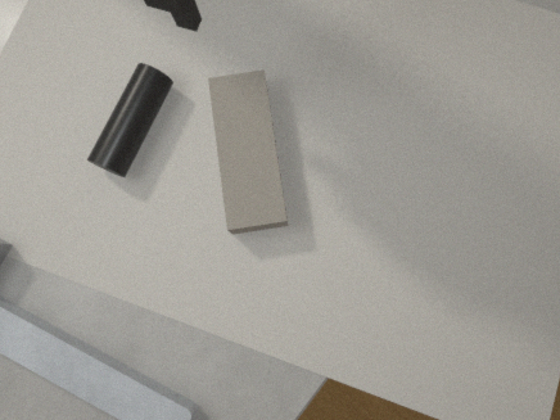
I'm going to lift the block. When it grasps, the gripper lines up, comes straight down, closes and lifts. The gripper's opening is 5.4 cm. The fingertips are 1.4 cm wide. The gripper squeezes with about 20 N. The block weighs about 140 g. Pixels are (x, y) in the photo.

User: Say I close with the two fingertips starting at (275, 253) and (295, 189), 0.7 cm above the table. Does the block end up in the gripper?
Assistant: No.
